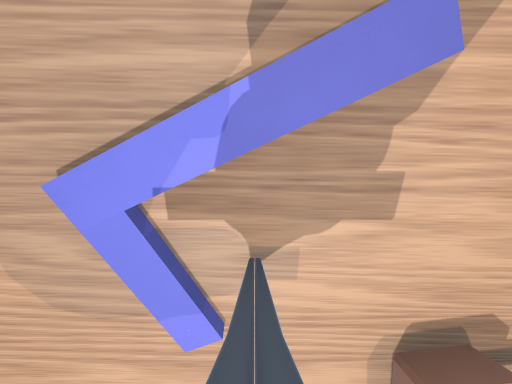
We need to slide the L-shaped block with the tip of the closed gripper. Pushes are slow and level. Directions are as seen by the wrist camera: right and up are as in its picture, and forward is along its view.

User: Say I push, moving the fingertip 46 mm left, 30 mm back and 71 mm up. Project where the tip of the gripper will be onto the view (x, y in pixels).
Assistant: (131, 95)

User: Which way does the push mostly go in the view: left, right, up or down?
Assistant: up

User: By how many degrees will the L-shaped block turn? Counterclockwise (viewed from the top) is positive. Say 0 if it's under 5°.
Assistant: 0
